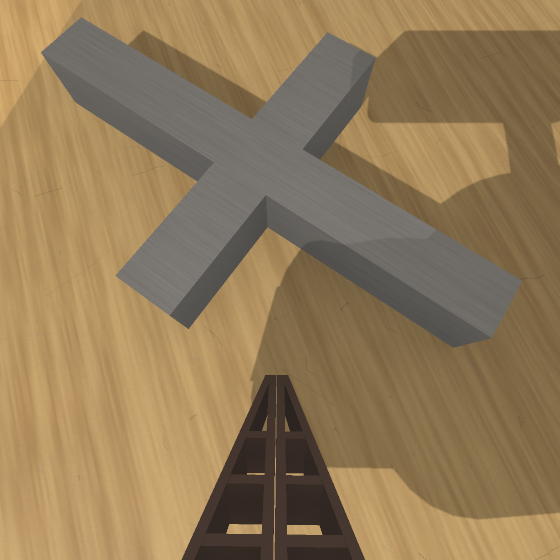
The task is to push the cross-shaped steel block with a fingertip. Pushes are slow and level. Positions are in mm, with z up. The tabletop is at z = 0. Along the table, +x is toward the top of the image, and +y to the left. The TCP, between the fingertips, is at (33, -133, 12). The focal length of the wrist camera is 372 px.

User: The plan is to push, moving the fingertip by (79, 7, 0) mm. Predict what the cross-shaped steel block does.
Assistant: It slides along with almost no turn.

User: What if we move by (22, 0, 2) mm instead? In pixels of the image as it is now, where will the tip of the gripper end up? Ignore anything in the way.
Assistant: (276, 302)

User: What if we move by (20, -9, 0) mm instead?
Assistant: (309, 312)
